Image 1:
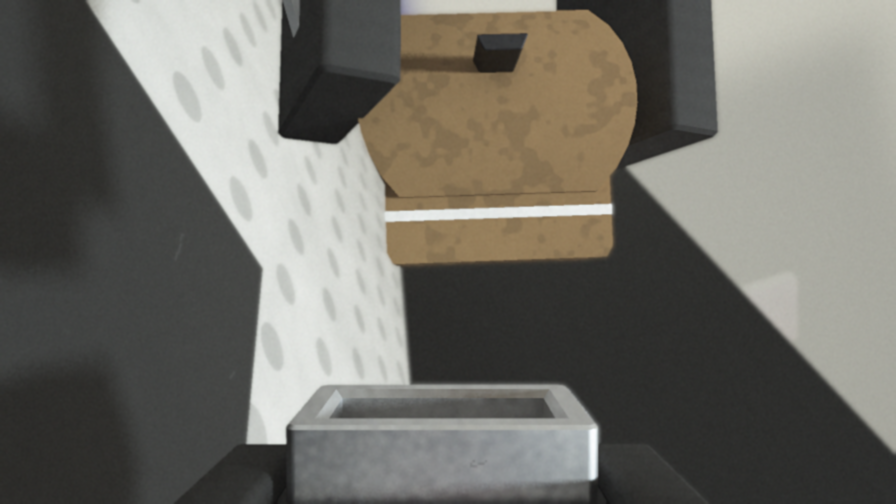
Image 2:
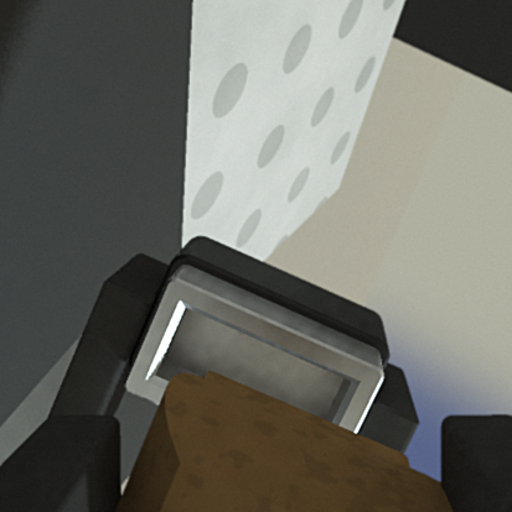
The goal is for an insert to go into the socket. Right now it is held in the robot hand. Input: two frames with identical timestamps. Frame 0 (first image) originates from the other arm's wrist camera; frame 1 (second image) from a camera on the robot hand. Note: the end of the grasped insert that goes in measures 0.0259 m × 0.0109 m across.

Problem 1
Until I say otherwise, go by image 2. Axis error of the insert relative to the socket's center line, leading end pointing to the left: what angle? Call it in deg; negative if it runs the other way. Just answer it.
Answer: -1
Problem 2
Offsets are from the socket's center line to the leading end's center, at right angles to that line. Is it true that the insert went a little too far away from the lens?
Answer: Yes
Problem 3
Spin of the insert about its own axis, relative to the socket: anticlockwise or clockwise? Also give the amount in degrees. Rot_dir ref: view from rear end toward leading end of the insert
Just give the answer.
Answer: 1° anticlockwise
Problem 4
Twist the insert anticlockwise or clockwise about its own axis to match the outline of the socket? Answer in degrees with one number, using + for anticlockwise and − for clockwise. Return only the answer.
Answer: -1
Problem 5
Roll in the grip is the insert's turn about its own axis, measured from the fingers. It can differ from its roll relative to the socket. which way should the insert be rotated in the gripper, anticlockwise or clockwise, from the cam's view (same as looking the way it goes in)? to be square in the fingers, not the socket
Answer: anticlockwise
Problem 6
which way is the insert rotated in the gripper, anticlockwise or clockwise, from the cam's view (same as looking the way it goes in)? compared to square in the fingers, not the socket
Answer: clockwise
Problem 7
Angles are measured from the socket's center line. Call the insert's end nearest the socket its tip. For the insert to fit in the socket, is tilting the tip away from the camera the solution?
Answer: No
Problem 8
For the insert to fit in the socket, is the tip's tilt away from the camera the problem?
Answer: Yes
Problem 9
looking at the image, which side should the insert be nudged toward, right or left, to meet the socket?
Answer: left
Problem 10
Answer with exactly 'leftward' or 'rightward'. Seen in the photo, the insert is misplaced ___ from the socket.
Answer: rightward
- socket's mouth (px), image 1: (442,402)
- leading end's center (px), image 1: (495,261)
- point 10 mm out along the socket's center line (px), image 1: (442,320)
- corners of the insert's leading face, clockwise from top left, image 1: (392,264), (607,256), (585,259), (397,266)
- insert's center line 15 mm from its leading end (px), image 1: (491,140)
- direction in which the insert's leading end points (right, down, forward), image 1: [0.04, 1.00, -0.05]
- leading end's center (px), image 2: (290,449)
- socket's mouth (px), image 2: (251,380)
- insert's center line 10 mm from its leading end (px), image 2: (285,485)
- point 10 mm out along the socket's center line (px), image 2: (244,410)
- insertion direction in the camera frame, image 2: [0.07, -0.15, 0.99]
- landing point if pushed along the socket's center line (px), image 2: (296,393)
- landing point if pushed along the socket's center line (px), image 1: (495,400)
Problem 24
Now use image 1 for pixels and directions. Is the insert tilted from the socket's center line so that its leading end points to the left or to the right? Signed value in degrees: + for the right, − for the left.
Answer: 2
